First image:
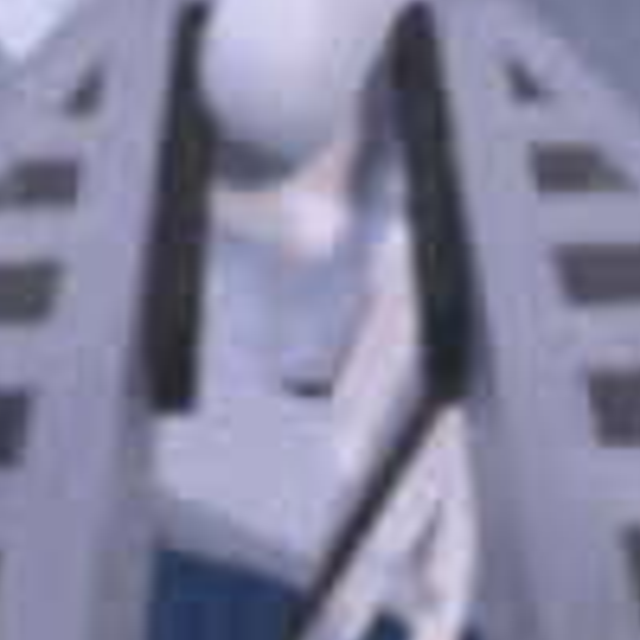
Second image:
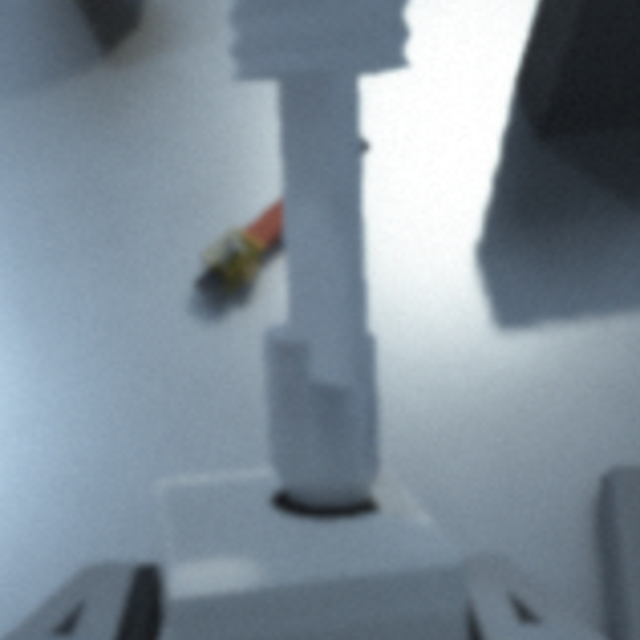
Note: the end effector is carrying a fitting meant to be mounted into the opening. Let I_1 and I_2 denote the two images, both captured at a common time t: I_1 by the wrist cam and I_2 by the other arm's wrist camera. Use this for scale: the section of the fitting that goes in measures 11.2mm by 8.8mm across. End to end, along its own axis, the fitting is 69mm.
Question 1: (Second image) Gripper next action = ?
It's lined up and straight, so slide it straight in.
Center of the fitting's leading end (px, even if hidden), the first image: [317, 325]
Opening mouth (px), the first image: [316, 327]
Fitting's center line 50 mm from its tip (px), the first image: [313, 69]
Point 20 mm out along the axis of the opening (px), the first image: [315, 244]
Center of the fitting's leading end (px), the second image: [334, 491]
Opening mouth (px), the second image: [333, 497]
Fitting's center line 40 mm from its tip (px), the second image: [314, 23]
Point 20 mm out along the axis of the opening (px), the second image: [324, 274]
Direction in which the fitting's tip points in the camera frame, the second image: [0.04, 0.97, 0.22]
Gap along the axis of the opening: 0.5 mm
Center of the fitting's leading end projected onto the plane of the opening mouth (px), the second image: [334, 497]
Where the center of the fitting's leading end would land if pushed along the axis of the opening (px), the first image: [317, 327]
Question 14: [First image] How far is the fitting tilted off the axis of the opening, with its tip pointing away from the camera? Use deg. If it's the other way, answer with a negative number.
0
